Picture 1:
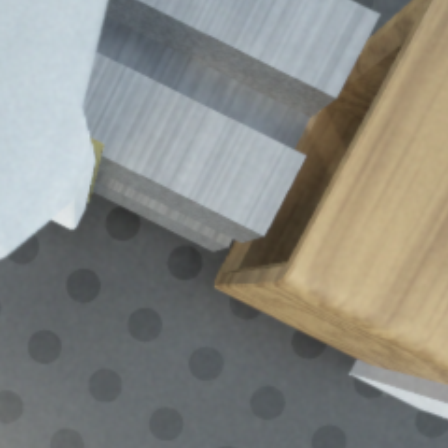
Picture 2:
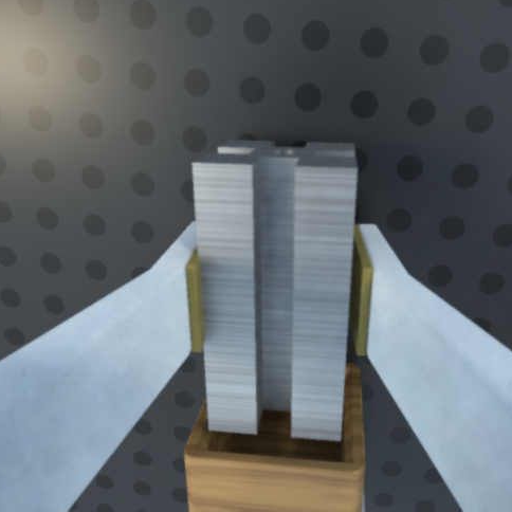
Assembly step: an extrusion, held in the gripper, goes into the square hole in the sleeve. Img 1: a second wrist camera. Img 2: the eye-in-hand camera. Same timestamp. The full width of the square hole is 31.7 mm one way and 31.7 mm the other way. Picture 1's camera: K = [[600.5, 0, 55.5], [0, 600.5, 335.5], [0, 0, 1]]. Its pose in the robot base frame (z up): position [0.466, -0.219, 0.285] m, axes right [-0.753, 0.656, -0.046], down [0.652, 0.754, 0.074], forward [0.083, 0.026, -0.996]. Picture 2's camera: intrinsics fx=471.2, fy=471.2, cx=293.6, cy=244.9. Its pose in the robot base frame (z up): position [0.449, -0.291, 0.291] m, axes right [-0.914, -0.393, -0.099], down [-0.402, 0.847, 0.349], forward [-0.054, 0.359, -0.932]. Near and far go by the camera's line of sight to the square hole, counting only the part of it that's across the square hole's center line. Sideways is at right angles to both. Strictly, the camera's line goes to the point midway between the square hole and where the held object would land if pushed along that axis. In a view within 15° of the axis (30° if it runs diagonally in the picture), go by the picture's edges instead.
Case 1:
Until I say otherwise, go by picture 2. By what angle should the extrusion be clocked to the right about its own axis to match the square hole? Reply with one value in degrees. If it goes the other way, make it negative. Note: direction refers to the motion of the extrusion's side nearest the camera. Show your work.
Across its tip, its midline runs from [224, 388] to [341, 397]
Matched to the square hole, that would run from [224, 388] to [341, 397]
So it's rolled about 0°
Answer: 0
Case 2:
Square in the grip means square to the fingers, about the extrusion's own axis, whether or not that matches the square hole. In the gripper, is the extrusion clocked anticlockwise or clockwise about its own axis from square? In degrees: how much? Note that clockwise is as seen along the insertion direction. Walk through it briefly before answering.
Across its tip, its midline runs from [224, 388] to [341, 397]
Square in the fingers, that would run from [223, 391] to [340, 394]
So it's rolled about 5° clockwise
Answer: Clockwise, 5°
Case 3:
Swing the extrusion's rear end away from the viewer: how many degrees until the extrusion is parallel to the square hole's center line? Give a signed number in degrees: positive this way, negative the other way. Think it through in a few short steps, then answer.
Tip at [282, 393]
50 mm back along its center line: [283, 203]
If it were straight, that would be at [283, 203]
The difference has a component of 0.0 px away from the viewer
At about 1.23 px/mm, that's 0.0 / 1.23 = 0.0 mm
Its rear end leans asin(0.0 / 50) = 0° that way
Answer: 0
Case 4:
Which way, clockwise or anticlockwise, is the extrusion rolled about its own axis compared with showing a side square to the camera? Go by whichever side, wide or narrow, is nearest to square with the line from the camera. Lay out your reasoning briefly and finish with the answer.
Across its tip, its midline runs from [224, 388] to [341, 397]
Square to the camera, that would run from [223, 393] to [340, 392]
So it's rolled about 7° clockwise
Answer: Clockwise
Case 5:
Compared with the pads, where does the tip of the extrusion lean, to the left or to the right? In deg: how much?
0°
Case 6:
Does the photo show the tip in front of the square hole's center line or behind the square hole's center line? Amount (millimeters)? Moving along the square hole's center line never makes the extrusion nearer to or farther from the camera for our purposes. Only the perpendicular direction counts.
In front, 0.2 mm
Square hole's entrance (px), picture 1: [302, 164]
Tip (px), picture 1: [281, 154]
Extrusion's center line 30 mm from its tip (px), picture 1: [102, 65]
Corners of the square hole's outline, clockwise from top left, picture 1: [313, 99], [412, 16], [287, 252], [227, 264]
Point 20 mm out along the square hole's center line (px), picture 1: [183, 104]
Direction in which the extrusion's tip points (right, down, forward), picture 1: [0.89, 0.45, -0.01]
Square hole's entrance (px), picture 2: [282, 403]
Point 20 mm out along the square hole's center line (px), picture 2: [283, 336]
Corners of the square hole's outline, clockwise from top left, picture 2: [235, 363], [344, 371], [344, 455], [205, 443]
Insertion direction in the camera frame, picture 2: [-0.01, 0.94, 0.35]
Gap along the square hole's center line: 3.5 mm
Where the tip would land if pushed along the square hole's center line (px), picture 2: [282, 404]
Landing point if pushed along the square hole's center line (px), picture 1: [302, 164]
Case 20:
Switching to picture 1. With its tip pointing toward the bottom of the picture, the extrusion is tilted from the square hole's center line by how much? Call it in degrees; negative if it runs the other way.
0
